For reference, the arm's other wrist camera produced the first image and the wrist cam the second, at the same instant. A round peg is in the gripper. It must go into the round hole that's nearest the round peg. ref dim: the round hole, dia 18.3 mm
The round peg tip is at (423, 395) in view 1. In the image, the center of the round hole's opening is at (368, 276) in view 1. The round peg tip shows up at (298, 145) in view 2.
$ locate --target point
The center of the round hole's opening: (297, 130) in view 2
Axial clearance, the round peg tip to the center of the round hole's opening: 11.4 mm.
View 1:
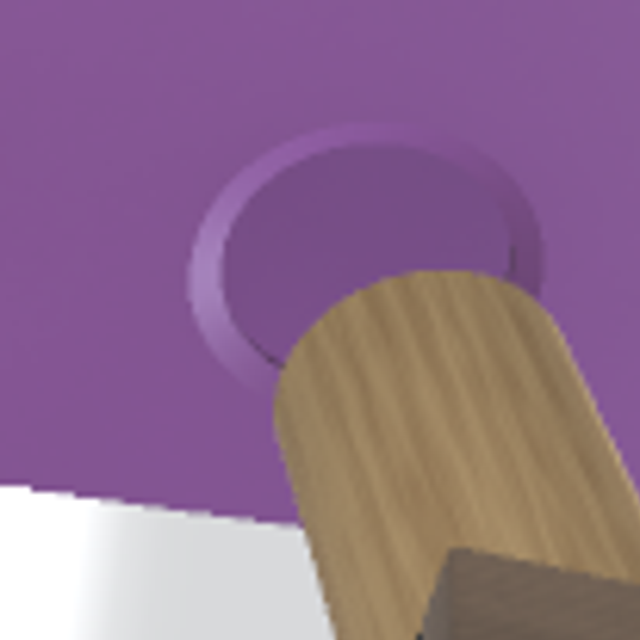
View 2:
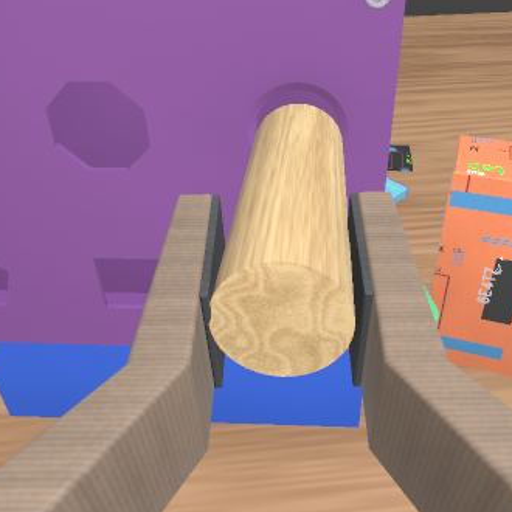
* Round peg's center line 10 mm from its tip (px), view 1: (462, 500)
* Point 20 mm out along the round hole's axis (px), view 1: (404, 472)
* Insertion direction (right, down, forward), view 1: [-0.12, -0.57, 0.82]
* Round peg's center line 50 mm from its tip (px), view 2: (283, 298)
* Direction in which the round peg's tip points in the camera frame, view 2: [0.07, -0.49, 0.87]
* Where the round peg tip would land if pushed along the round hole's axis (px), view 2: (299, 120)
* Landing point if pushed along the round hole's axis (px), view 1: (401, 289)
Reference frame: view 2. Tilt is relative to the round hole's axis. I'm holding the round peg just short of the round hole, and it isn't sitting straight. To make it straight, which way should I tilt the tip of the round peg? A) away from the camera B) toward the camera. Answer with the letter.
B
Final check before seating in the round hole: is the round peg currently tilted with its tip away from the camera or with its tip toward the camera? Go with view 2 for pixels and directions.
It is tilted with its tip 6° away from the camera.
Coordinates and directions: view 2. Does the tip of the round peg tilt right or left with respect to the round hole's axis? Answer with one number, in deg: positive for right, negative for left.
1
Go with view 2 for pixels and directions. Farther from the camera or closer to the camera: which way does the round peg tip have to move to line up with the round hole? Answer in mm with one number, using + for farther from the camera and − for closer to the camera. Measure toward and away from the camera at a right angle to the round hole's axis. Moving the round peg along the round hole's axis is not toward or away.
2.3
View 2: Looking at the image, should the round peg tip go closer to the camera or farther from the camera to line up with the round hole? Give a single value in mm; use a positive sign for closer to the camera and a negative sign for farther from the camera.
-2.3
